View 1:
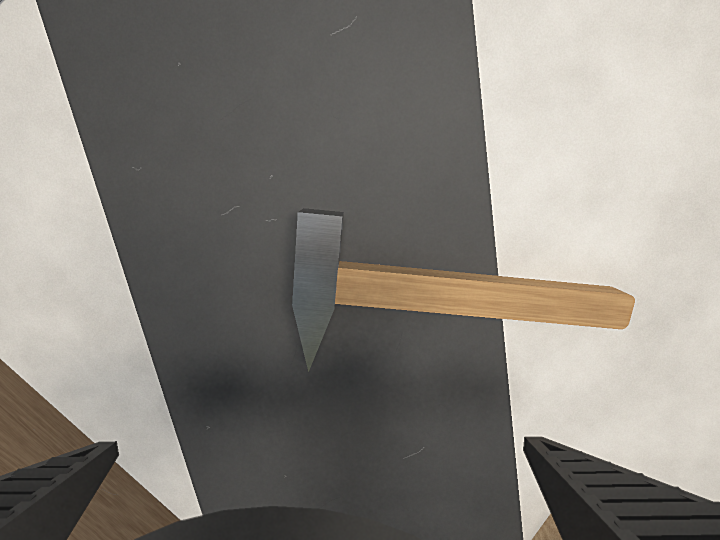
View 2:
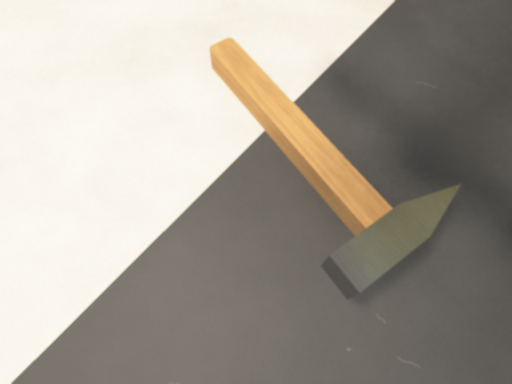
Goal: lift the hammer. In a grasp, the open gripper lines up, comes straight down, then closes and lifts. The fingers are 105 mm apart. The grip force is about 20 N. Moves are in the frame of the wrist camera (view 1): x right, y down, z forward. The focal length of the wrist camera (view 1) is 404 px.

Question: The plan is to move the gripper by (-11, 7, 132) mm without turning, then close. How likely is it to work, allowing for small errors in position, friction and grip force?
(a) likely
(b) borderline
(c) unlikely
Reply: b

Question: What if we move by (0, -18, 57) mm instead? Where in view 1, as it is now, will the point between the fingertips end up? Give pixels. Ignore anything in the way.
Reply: (334, 340)

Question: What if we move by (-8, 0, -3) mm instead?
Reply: (288, 451)

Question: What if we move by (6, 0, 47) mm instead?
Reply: (350, 390)

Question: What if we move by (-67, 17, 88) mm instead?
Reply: (198, 402)

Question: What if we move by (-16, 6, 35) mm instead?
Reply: (284, 418)

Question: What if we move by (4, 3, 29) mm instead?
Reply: (342, 415)

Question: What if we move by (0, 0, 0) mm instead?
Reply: (322, 445)

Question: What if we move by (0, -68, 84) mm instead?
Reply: (338, 221)
